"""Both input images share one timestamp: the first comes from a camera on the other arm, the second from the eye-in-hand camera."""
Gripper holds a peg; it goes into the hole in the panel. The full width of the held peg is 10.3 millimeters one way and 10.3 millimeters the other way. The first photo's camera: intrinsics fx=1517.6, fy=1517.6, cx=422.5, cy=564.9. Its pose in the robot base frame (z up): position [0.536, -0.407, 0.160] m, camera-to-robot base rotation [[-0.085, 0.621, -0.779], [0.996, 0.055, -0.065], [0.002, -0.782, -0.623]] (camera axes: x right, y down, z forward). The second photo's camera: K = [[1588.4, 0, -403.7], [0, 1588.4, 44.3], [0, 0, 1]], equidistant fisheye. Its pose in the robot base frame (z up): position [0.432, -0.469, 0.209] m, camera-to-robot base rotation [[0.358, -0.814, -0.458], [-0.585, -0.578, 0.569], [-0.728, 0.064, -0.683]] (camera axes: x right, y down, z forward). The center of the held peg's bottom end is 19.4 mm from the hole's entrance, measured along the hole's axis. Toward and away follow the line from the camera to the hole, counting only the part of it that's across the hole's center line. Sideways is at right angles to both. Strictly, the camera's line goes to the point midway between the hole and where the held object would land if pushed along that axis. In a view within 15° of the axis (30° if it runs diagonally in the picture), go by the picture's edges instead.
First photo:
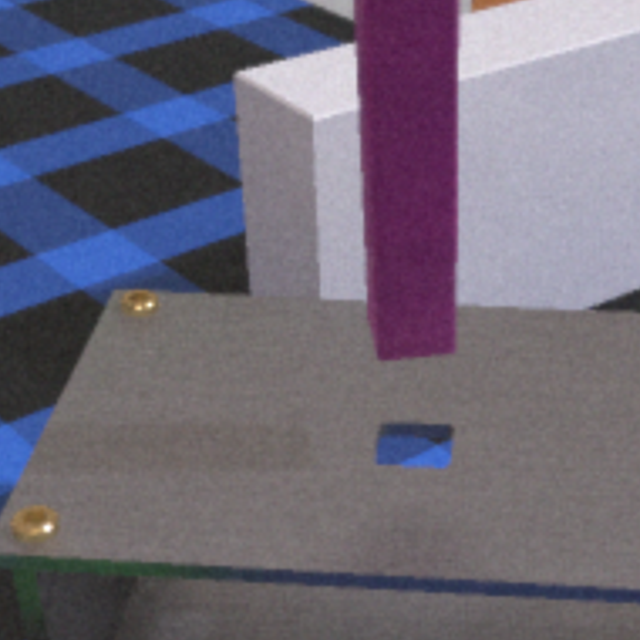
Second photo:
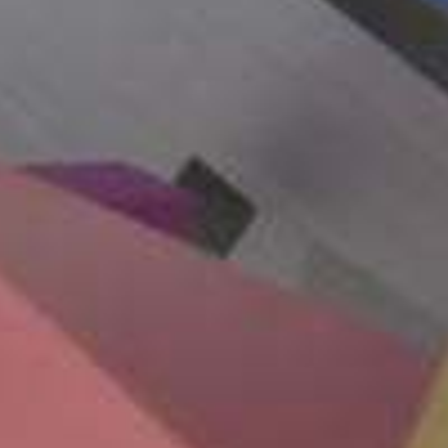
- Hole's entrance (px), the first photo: (414, 444)
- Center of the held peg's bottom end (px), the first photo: (411, 333)
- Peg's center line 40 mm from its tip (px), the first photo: (406, 42)
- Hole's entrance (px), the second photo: (202, 216)
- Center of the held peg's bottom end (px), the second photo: (140, 221)
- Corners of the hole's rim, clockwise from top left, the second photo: (192, 152), (260, 209), (211, 280), (146, 223)
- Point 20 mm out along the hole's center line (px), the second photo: (122, 245)
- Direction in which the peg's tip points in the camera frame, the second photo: [0.67, 0.04, 0.74]
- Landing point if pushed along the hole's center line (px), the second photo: (216, 195)
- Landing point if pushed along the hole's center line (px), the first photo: (411, 457)
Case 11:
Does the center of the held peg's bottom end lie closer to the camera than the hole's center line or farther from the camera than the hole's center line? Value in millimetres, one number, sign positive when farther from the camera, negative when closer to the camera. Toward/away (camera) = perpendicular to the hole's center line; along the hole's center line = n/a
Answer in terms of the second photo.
-2.6
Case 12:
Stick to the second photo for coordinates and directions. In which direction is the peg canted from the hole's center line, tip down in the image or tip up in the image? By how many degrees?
Down, 4°
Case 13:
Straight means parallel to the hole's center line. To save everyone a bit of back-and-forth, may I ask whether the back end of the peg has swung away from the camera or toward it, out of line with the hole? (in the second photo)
Toward
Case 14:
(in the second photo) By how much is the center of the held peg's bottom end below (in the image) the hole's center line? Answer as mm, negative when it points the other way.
-1.7
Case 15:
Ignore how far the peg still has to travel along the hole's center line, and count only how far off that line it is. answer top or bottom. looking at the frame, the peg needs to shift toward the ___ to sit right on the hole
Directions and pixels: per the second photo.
bottom
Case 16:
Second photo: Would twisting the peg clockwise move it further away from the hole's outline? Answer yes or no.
No
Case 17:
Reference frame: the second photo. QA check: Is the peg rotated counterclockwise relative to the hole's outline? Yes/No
Yes
